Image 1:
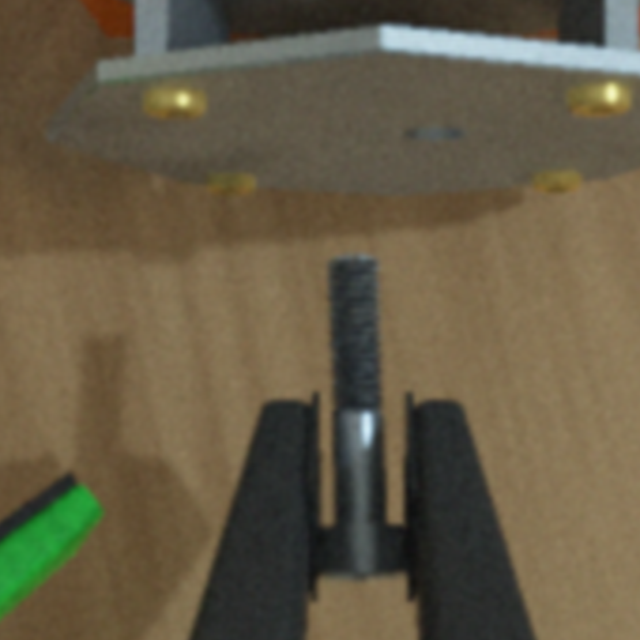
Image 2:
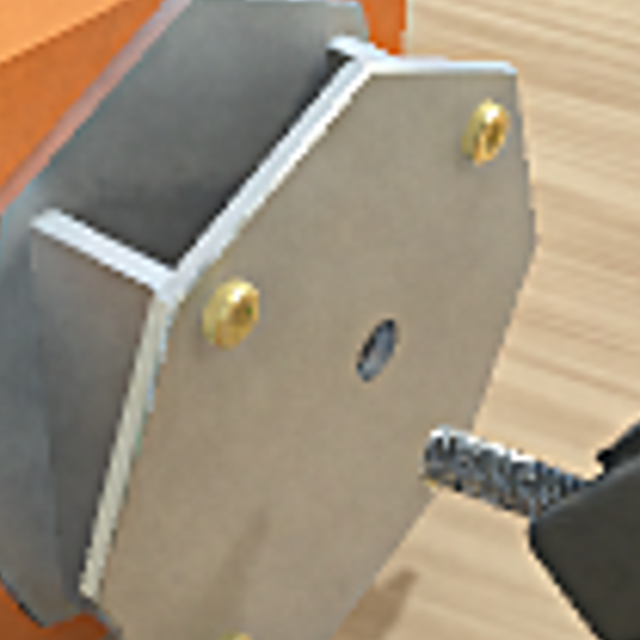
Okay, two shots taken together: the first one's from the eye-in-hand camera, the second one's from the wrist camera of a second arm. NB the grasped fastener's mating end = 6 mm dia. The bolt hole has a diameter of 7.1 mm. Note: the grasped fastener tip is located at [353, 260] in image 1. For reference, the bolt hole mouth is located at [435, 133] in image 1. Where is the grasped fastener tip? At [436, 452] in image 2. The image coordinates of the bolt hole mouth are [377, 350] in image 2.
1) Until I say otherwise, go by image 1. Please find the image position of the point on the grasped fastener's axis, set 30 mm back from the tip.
[361, 536]
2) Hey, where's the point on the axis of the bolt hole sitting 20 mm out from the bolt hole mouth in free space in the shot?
[436, 316]
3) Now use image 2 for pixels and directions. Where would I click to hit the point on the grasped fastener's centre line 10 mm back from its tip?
[522, 485]
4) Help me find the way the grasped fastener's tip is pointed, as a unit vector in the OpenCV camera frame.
[-0.83, -0.35, 0.43]
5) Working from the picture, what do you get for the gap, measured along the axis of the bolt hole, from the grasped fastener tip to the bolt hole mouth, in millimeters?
13.8 mm
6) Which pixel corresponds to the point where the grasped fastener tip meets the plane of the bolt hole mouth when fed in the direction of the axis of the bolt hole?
[326, 394]
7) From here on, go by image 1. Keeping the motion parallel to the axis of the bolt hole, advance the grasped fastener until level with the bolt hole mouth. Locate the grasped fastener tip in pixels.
[353, 135]
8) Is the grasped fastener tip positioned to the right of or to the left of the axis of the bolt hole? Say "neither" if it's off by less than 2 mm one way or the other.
left
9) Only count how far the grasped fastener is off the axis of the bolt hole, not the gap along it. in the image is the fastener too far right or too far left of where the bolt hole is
too far left
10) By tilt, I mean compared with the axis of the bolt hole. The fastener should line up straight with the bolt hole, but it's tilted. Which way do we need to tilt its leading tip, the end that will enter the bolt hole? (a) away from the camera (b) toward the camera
b
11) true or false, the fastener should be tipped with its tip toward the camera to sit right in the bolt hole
true
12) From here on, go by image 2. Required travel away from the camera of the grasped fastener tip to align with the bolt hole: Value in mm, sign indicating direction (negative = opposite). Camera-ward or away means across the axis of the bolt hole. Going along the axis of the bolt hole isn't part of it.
6.2
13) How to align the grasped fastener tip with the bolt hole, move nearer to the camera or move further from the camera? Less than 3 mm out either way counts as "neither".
further
